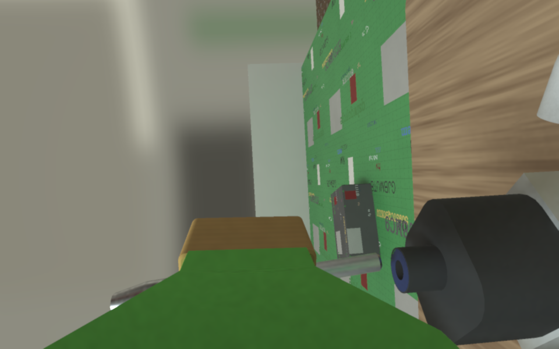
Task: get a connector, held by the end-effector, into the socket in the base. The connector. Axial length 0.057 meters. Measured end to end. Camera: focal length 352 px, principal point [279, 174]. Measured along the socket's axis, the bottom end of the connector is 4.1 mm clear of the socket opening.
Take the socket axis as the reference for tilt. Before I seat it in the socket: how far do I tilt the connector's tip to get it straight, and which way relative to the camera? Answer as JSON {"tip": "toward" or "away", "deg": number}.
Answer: {"tip": "away", "deg": 3}
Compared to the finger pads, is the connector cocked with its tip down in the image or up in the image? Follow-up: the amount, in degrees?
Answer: 8 degrees up
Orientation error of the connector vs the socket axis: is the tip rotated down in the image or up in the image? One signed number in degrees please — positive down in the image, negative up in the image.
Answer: -5
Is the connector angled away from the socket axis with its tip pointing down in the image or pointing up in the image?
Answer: up
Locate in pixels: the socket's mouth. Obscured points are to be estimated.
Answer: [399, 270]
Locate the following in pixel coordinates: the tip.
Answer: [379, 261]
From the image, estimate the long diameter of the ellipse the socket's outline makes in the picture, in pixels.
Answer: 20
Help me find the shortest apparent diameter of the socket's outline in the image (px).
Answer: 7
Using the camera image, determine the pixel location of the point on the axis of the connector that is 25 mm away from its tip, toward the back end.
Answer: [267, 280]
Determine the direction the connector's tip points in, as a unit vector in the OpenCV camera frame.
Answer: [0.99, -0.15, 0.04]
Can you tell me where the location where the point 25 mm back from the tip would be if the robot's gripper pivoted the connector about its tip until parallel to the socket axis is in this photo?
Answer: [265, 269]
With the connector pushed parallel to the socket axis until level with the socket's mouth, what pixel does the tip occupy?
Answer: [398, 260]
